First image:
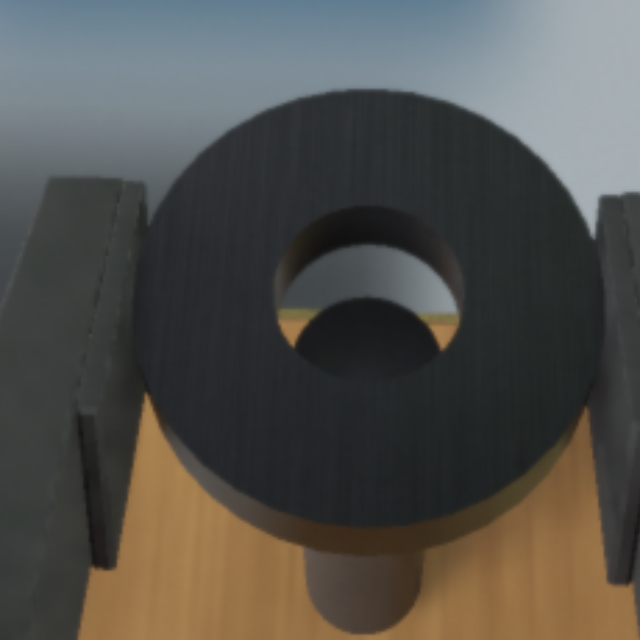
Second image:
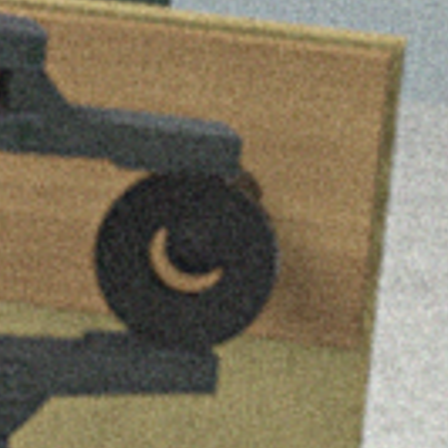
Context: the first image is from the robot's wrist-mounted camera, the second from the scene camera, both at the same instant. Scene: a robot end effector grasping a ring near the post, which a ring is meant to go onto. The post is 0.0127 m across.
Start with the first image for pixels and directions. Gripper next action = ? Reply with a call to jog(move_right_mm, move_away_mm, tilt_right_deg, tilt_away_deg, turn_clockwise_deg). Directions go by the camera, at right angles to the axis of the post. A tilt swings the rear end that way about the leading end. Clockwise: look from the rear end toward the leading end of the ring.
jog(-0.1, 0.0, 0, 0, 0)
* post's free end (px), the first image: [366, 368]
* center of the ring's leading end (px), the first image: [368, 328]
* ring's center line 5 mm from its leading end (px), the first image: [368, 301]
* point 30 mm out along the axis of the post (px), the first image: [369, 195]
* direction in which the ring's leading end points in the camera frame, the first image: [0.00, 0.58, 0.82]
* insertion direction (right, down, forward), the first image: [0.00, 0.58, 0.82]
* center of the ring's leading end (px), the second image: [188, 254]
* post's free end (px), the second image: [194, 245]
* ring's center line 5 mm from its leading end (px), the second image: [185, 259]
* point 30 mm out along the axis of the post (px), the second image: [172, 276]
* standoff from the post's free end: 8 mm
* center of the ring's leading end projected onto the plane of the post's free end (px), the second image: [194, 246]
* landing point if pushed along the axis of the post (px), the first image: [367, 369]
